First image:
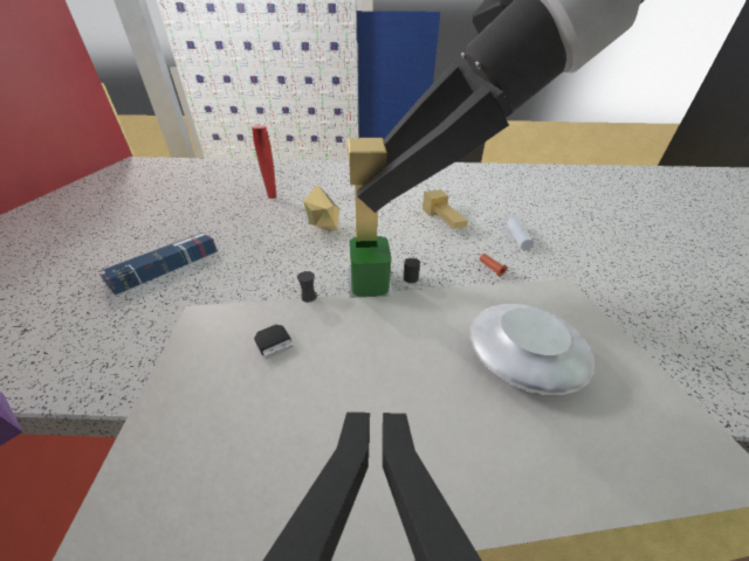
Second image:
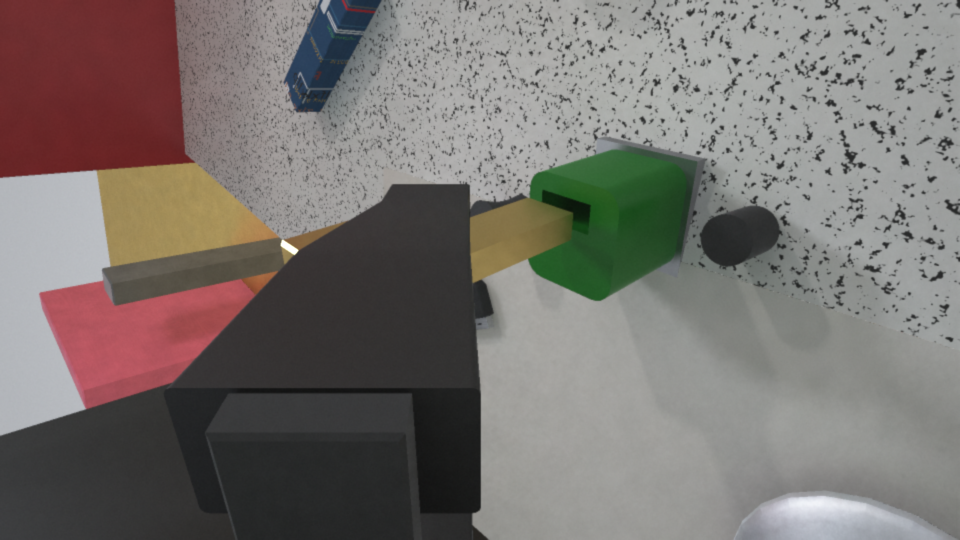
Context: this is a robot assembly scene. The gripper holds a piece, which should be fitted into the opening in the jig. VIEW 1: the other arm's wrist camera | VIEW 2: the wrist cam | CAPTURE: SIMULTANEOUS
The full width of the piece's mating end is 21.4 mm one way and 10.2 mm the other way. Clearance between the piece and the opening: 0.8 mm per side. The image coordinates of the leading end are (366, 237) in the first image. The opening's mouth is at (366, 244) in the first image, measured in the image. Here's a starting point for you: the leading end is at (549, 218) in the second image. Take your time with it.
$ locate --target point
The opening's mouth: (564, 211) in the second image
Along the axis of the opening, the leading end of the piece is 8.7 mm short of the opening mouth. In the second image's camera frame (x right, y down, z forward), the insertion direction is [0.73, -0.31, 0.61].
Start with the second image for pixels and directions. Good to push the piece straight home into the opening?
Yes. It's lined up and straight, so slide it straight in.

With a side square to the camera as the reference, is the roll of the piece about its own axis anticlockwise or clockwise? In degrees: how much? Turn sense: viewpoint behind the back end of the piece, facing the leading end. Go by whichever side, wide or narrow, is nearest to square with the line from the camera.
Clockwise, 32°
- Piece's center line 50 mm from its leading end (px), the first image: (366, 193)
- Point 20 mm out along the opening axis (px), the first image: (366, 228)
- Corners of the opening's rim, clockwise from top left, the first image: (355, 241), (376, 240), (378, 247), (355, 248)
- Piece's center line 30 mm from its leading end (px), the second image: (489, 241)
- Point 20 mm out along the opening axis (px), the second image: (528, 225)
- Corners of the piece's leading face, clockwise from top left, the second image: (527, 197), (573, 213), (571, 239), (526, 222)
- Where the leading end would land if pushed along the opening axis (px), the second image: (564, 212)
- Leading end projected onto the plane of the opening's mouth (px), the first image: (366, 244)
